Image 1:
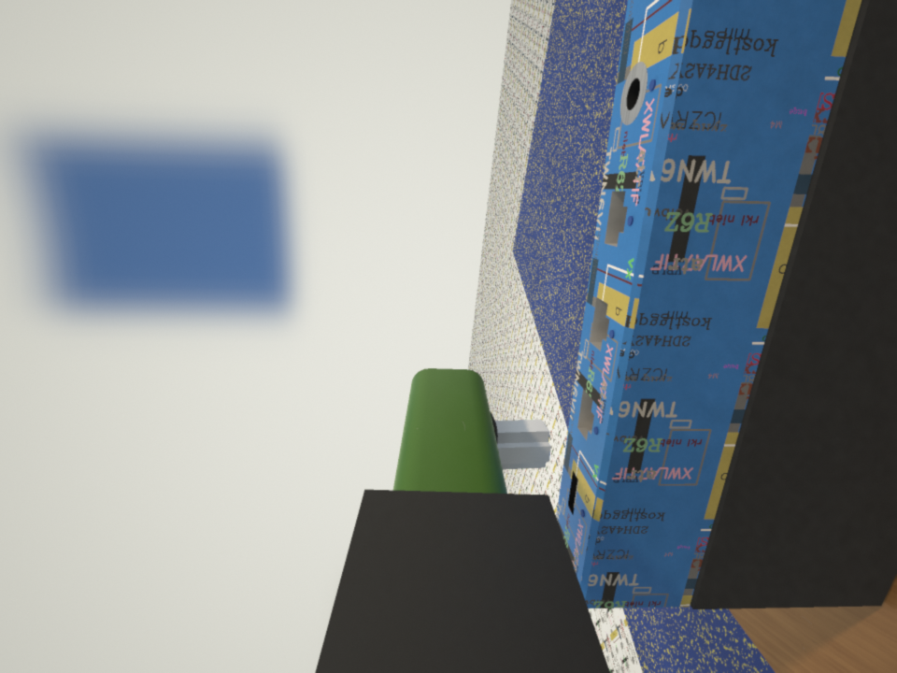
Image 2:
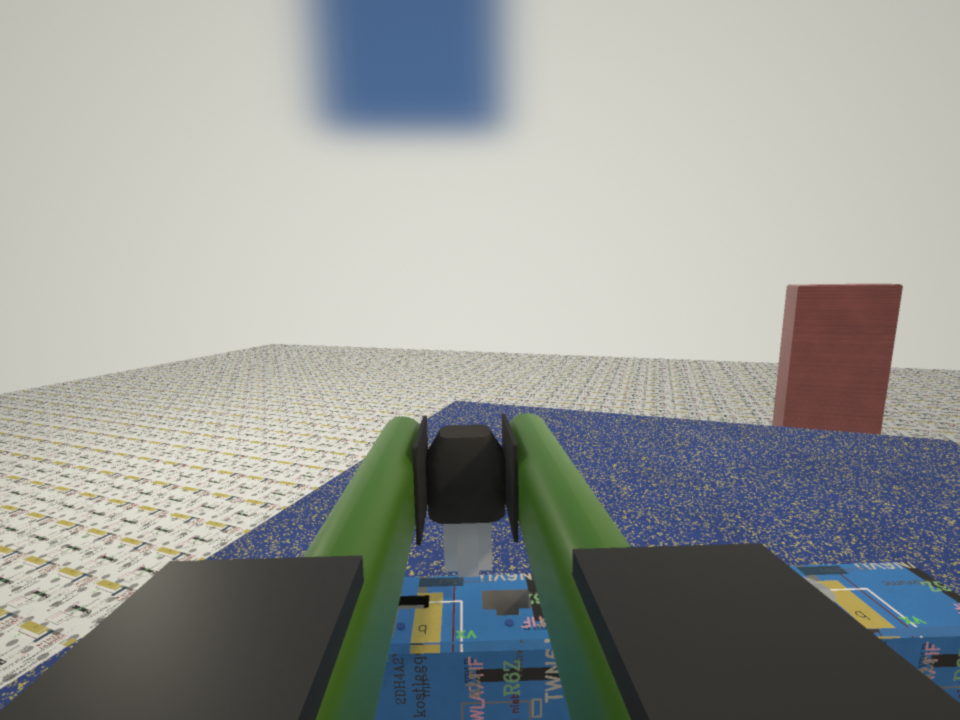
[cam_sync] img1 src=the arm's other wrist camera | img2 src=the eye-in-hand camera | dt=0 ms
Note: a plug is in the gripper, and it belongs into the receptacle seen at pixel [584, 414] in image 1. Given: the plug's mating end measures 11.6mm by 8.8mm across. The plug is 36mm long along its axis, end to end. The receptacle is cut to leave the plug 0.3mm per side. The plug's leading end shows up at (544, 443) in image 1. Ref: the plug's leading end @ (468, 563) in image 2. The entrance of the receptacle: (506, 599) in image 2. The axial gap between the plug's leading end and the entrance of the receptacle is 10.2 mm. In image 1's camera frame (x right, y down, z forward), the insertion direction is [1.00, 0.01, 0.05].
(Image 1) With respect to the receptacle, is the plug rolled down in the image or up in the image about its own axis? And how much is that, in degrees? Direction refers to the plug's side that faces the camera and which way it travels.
0°

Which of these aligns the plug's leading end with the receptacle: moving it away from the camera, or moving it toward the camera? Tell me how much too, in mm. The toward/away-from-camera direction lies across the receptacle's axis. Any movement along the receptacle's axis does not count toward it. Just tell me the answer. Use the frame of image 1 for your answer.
Toward, 5.2 mm
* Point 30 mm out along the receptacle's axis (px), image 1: (476, 414)
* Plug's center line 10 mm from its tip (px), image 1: (509, 444)
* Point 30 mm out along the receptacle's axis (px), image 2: (505, 489)
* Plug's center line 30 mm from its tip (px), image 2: (465, 453)
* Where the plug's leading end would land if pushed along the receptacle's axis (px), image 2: (469, 598)
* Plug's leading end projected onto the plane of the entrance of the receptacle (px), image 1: (579, 443)
